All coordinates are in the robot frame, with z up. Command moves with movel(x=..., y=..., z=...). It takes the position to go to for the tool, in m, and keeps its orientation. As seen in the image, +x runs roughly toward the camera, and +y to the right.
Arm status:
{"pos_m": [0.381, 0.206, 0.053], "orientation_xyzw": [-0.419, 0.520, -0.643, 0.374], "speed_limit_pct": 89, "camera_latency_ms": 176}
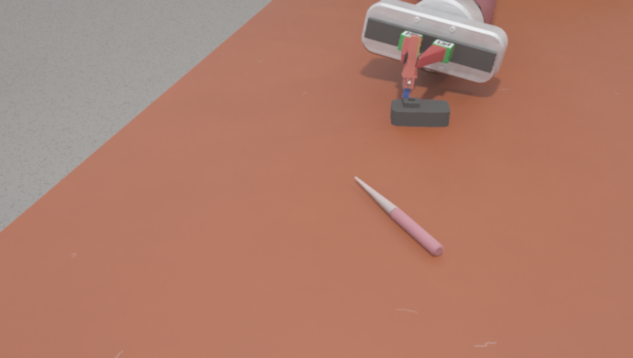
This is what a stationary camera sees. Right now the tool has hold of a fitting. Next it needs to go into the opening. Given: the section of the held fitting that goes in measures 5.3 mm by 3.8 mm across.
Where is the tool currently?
[0.381, 0.206, 0.053]
